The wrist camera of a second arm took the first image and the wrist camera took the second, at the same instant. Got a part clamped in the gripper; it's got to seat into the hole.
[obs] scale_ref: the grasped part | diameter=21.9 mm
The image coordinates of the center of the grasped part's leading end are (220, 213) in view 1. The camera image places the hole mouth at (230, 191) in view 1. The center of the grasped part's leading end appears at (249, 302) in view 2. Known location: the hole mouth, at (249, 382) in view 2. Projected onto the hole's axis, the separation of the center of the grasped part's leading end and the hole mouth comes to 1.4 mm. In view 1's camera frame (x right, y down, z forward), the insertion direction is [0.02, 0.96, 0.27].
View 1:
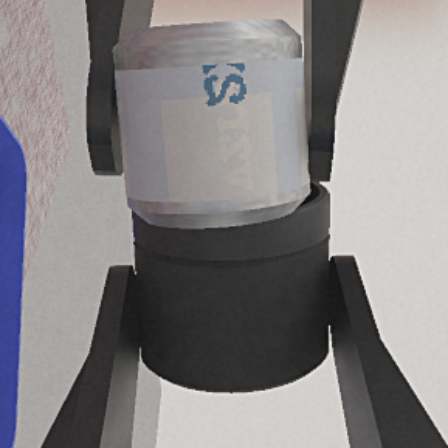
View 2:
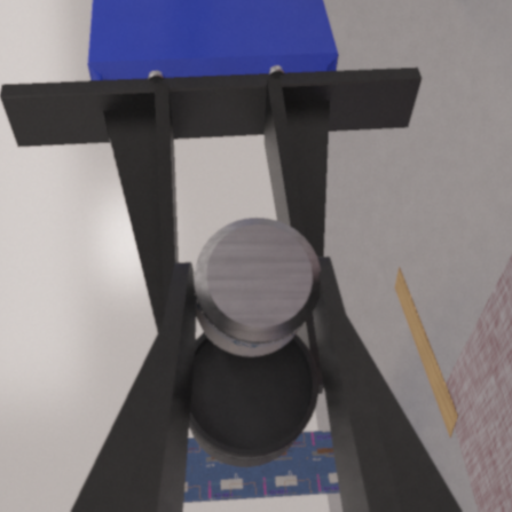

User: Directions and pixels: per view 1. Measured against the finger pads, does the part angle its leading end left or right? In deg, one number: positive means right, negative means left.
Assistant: +6
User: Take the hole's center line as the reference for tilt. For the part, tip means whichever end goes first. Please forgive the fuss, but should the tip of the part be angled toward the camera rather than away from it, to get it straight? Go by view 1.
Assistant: No
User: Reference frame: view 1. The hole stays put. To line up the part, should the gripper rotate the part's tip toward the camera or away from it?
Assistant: Rotate the tip 6° away from the camera.
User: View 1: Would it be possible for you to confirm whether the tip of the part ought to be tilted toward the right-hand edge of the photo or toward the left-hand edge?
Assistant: It ought to be tilted toward the left-hand edge.
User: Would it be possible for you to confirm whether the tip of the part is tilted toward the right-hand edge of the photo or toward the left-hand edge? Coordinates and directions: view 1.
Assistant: It is tilted toward the right-hand edge.
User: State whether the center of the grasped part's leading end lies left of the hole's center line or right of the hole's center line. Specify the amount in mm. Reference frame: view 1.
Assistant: 1.4 mm left
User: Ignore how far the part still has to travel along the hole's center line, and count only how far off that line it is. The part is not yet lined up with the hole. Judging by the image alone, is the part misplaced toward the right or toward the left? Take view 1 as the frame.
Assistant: Toward the left
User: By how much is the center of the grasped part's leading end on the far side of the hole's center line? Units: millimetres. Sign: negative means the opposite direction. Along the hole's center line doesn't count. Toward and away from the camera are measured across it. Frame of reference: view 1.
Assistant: -15.5
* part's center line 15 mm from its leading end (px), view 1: (210, 87)
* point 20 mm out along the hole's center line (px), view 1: (226, 44)
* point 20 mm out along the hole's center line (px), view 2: (252, 358)
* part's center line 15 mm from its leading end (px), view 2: (256, 284)
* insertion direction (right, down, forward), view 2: [-0.06, 0.41, 0.91]
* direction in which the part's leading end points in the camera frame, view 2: [-0.11, 0.32, 0.94]
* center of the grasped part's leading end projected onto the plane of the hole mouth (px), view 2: (249, 305)
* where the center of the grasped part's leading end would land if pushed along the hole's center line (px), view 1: (220, 224)
